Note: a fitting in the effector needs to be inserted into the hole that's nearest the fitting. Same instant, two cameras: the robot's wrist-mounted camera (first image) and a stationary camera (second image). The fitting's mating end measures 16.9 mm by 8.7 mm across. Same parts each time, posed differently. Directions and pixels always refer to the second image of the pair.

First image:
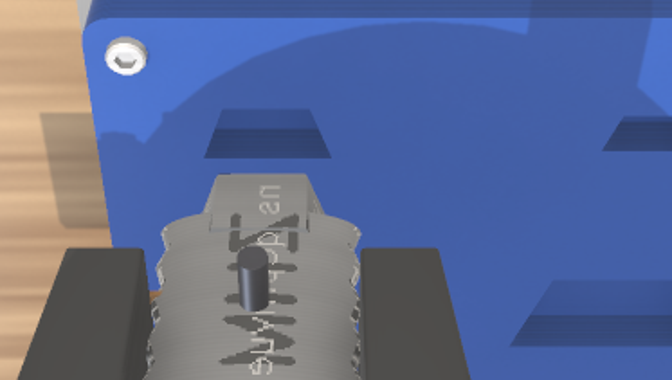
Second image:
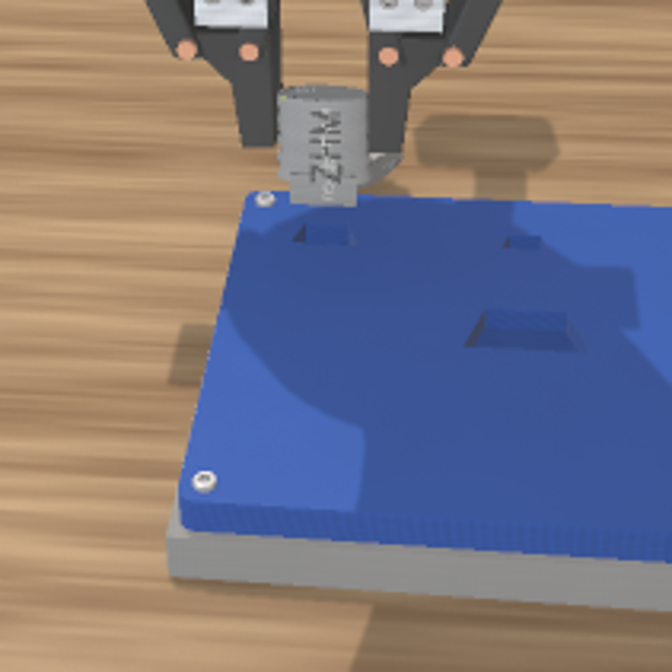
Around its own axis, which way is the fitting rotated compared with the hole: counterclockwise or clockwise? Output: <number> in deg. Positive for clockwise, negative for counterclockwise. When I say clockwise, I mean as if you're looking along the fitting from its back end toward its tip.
0

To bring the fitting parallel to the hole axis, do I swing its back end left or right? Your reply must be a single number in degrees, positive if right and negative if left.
0

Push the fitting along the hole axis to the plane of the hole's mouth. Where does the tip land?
(325, 233)

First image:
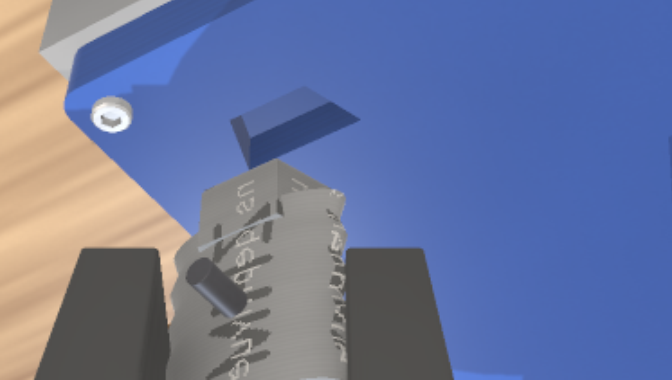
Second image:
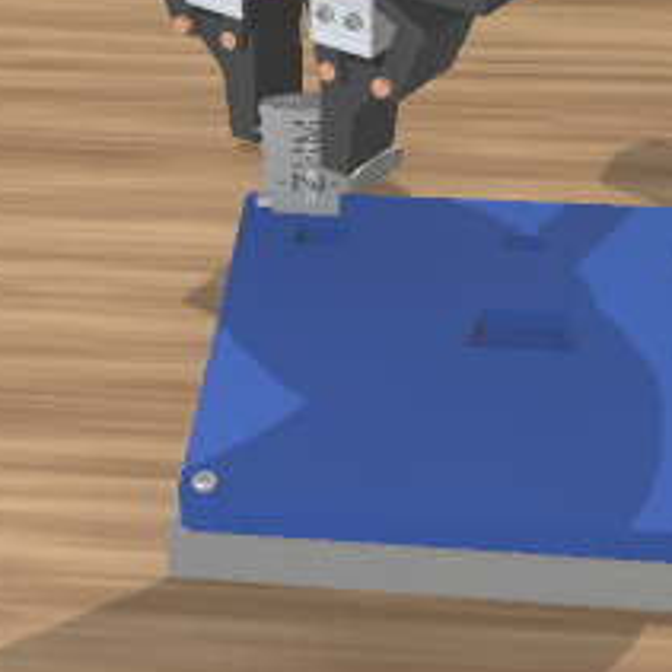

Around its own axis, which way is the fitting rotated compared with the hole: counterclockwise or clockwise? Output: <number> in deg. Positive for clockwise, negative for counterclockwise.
0

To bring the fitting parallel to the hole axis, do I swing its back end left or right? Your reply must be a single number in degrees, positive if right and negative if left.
0

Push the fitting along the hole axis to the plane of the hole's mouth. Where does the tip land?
(308, 234)

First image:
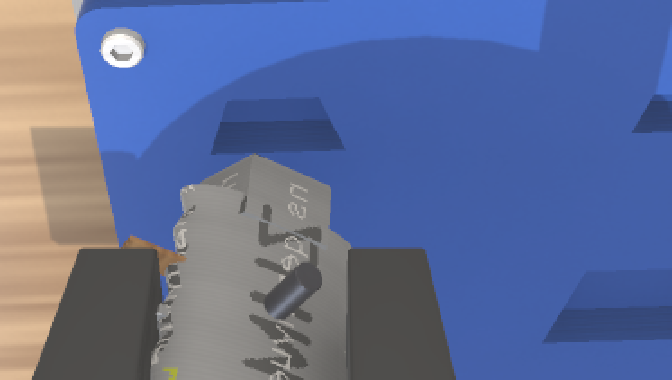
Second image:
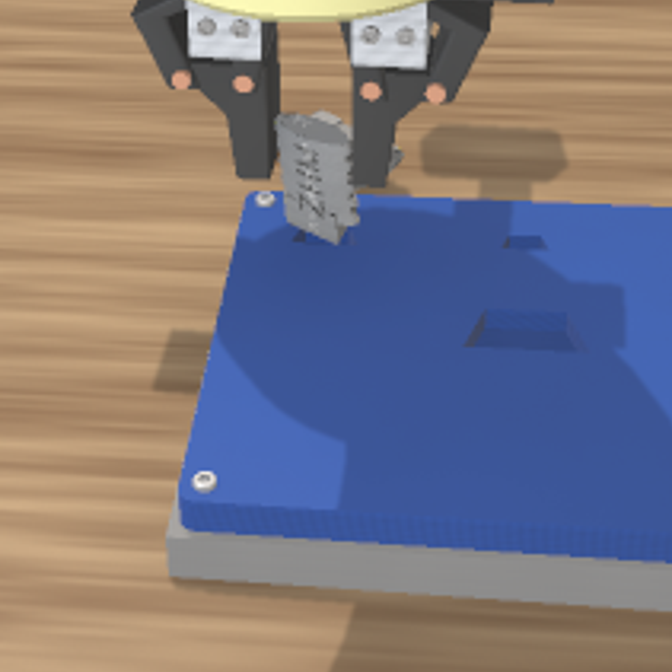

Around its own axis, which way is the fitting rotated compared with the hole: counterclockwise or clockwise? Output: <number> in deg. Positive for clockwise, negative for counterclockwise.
34

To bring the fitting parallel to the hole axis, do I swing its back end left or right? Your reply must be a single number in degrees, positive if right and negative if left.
4

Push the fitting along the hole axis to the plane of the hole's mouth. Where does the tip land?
(323, 244)

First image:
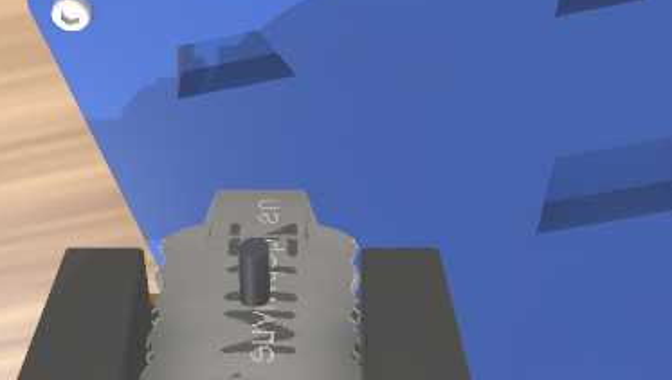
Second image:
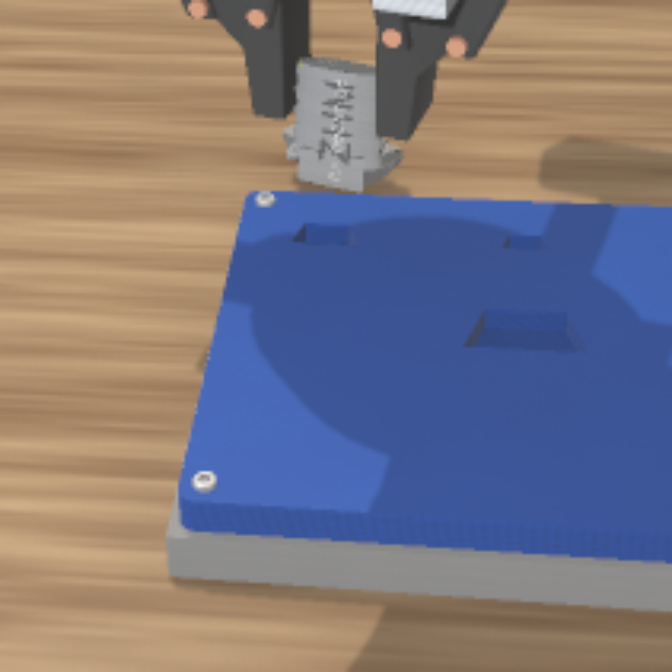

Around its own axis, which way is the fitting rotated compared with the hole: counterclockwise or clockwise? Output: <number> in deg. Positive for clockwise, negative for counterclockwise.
15

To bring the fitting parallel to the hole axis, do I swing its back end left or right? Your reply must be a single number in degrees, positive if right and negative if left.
-4

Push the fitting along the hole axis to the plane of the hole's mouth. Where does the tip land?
(336, 252)

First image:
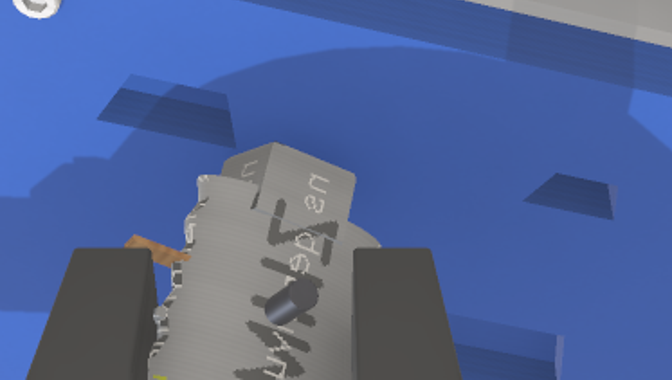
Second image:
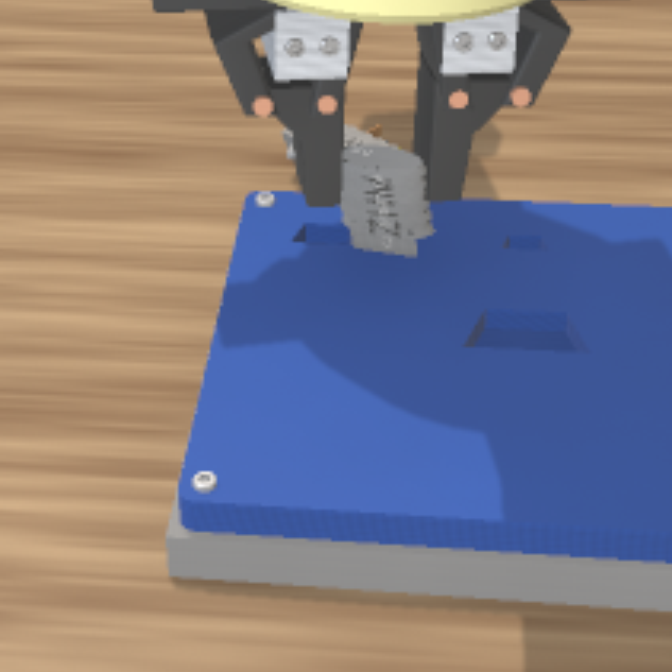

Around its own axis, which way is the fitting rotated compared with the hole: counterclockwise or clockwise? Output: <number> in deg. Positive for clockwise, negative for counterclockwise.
13

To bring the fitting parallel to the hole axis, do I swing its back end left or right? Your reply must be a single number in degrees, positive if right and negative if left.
6

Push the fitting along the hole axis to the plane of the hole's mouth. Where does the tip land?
(389, 245)

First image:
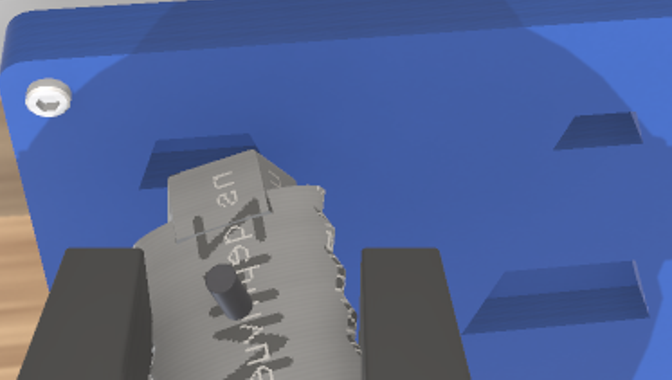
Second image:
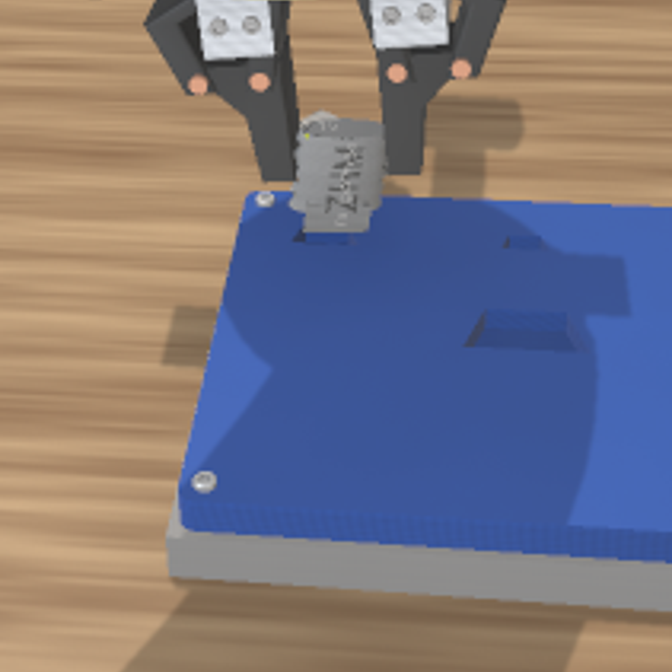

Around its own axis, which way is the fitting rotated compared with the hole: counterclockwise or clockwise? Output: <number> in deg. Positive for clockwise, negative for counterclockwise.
-14

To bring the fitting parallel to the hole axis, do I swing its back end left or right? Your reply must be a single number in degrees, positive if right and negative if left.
-6

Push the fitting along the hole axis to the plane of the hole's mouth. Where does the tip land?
(332, 233)
